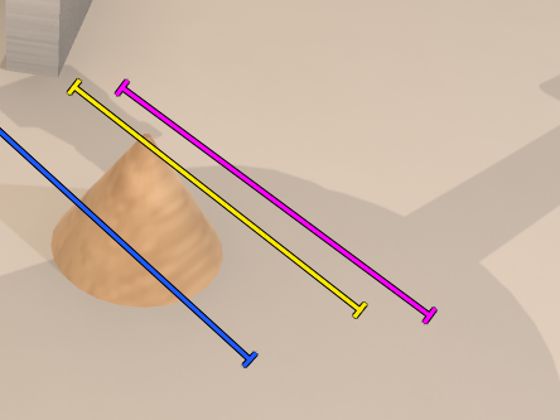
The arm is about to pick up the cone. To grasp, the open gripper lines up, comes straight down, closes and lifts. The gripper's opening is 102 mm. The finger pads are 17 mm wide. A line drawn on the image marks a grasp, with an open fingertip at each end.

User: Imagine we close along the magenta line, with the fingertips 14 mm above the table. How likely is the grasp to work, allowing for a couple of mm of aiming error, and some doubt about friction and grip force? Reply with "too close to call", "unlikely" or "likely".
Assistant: unlikely
